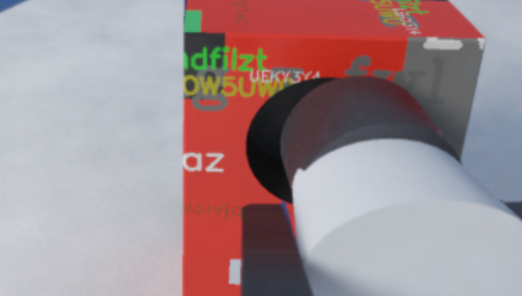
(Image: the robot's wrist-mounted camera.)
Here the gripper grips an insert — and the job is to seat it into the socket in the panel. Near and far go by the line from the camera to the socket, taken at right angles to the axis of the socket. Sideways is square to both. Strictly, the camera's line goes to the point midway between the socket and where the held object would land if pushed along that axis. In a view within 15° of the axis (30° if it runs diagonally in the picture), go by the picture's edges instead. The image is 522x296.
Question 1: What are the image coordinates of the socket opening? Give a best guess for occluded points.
[323, 146]
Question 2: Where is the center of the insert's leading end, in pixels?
[351, 137]
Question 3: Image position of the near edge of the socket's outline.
[301, 80]
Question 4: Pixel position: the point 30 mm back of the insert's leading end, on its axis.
[402, 236]
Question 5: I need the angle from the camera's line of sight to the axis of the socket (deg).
34°
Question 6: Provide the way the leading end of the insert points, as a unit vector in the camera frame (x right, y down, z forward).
[-0.01, -0.37, 0.93]
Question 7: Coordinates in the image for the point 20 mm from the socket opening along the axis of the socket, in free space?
[340, 206]
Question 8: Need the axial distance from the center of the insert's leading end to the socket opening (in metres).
0.0045 m
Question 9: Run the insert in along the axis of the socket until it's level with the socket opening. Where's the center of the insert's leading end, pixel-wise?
[346, 125]
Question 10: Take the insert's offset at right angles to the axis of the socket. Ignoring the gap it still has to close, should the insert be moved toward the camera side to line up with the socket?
No
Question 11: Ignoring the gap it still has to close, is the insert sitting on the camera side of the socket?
Yes
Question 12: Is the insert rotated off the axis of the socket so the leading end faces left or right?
Left
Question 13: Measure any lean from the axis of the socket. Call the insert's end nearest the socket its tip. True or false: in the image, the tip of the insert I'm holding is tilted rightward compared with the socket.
False
